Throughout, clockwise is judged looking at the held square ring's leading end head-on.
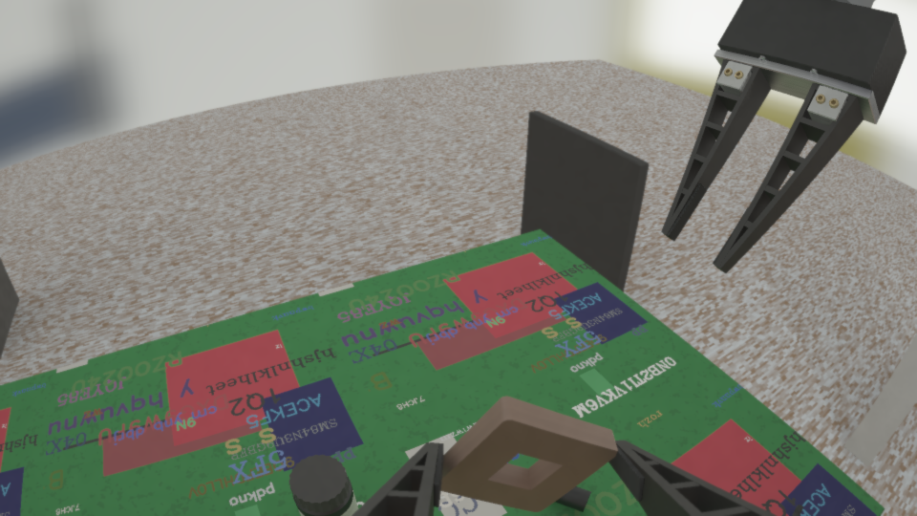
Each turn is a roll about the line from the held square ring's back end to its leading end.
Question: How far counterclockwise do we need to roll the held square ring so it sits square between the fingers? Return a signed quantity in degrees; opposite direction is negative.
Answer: -29.5
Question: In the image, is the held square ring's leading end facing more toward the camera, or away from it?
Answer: Away
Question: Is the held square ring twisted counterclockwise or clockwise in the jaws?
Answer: Counterclockwise
